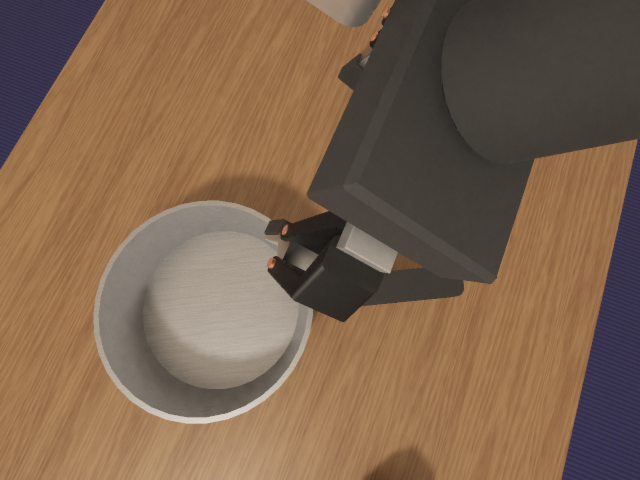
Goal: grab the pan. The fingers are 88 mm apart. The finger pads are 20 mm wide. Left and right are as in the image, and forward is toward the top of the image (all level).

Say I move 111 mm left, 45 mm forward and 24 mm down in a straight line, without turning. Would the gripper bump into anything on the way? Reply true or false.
false
